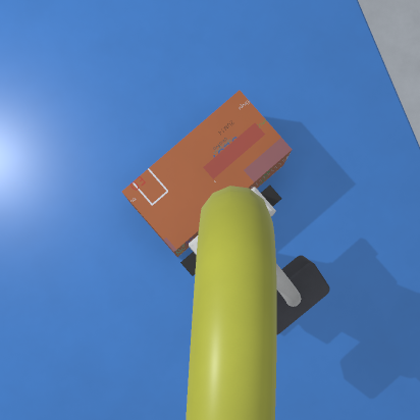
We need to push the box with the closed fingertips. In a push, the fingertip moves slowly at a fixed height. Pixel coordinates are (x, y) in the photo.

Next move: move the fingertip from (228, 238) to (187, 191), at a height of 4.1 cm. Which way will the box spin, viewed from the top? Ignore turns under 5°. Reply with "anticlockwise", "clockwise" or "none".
clockwise
